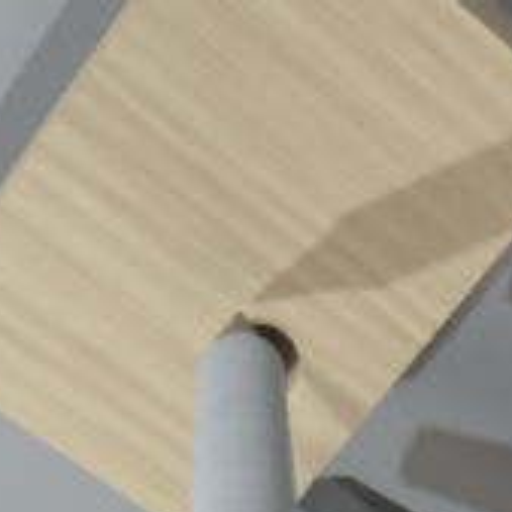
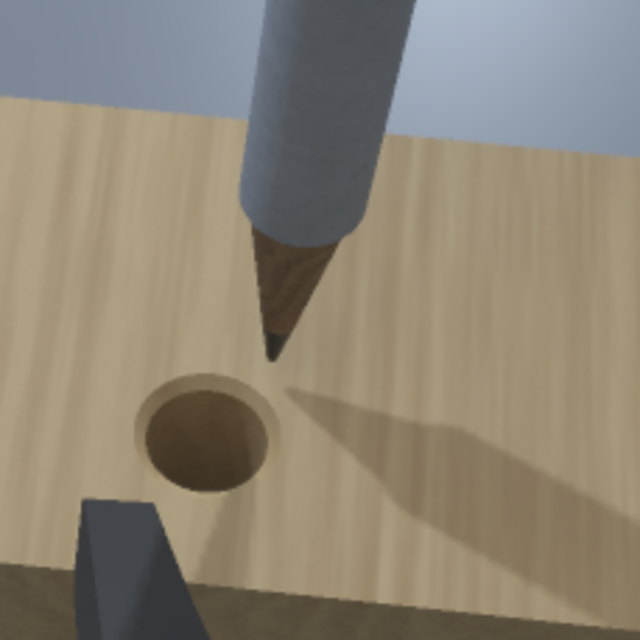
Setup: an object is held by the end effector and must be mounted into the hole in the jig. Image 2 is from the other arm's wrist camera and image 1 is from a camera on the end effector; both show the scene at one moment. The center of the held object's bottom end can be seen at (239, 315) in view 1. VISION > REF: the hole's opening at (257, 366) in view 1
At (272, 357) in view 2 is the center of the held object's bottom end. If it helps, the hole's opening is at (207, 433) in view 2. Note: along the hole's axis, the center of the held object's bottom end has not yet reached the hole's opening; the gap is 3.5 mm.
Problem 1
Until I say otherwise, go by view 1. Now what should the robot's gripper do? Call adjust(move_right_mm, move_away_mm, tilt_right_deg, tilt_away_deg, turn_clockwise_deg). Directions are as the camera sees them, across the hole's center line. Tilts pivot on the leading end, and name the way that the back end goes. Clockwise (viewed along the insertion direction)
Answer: adjust(2.9, 7.6, -2, 0, 0)

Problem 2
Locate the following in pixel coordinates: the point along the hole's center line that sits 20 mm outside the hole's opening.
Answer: (253, 421)

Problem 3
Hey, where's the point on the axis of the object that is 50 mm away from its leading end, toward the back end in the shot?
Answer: (243, 467)

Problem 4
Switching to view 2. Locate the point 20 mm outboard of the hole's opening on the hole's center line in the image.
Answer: (222, 292)

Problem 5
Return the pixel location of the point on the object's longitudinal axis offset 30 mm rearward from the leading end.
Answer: (315, 130)

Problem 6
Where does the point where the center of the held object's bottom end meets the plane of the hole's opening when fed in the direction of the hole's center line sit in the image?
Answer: (268, 380)

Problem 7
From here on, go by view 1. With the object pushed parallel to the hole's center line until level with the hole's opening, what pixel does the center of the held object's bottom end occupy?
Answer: (240, 306)

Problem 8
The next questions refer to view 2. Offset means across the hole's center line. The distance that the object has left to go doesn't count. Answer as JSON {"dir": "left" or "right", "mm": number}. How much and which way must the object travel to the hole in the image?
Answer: {"dir": "left", "mm": 4.8}

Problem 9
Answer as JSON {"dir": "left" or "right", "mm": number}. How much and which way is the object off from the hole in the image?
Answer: {"dir": "right", "mm": 4.8}
